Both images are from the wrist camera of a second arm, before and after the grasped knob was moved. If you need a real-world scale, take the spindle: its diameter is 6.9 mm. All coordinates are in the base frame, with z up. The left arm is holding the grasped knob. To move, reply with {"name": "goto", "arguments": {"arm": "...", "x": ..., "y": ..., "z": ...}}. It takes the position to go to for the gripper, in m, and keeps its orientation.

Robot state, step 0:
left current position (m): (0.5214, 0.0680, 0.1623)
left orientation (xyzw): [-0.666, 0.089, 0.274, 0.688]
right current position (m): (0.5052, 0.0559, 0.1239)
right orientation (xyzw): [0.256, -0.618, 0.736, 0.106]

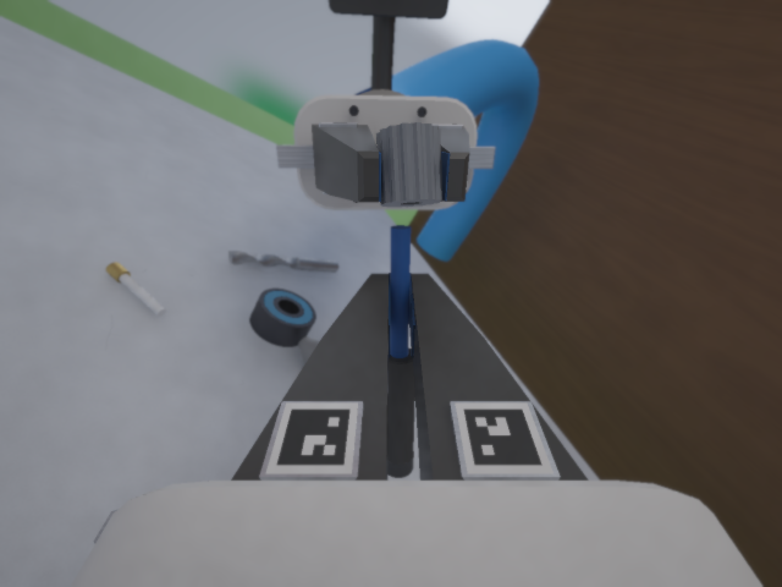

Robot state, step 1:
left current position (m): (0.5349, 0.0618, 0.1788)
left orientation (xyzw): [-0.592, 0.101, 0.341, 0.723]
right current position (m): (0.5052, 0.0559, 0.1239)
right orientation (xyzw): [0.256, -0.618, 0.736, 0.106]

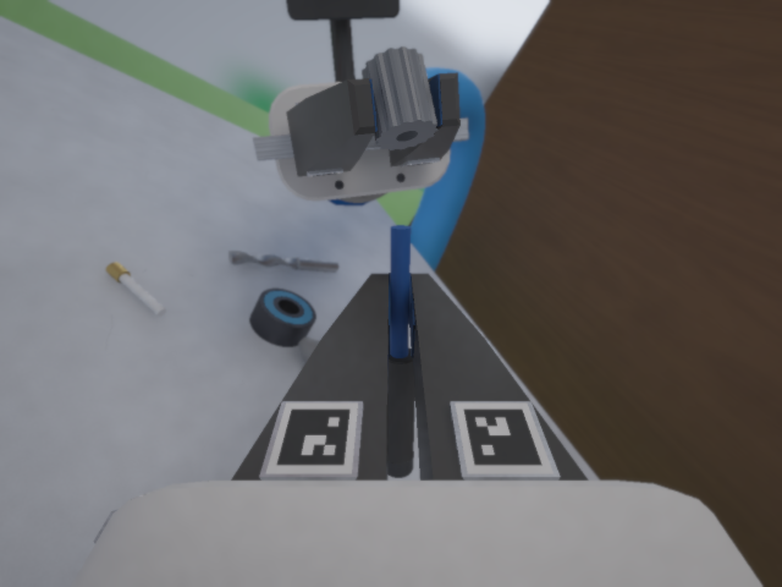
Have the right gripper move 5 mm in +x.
{"name": "goto", "arguments": {"arm": "right", "x": 0.5102, "y": 0.0559, "z": 0.1239}}

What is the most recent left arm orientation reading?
[-0.592, 0.101, 0.341, 0.723]

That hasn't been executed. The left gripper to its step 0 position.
{"name": "goto", "arguments": {"arm": "left", "x": 0.5214, "y": 0.0680, "z": 0.1623}}
